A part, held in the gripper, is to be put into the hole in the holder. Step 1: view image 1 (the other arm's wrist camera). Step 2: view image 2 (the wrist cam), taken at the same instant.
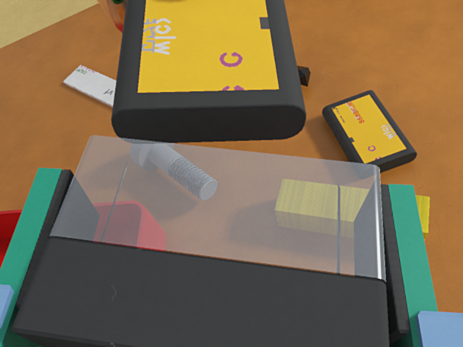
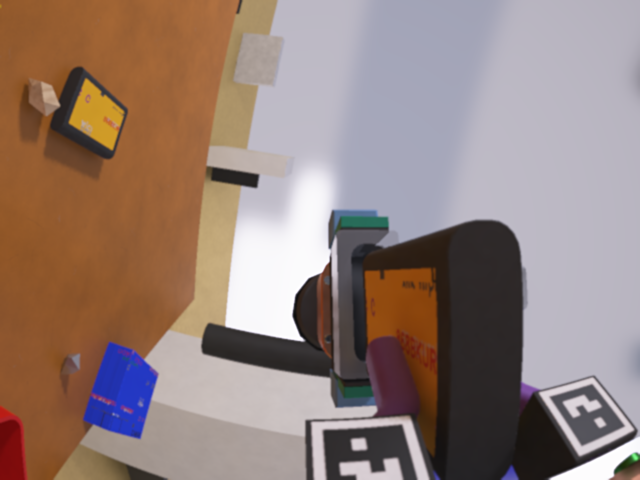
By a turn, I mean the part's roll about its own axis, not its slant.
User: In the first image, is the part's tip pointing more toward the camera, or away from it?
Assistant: toward
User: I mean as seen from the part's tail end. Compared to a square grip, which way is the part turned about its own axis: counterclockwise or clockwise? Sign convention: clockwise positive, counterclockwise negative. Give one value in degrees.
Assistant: -2.5
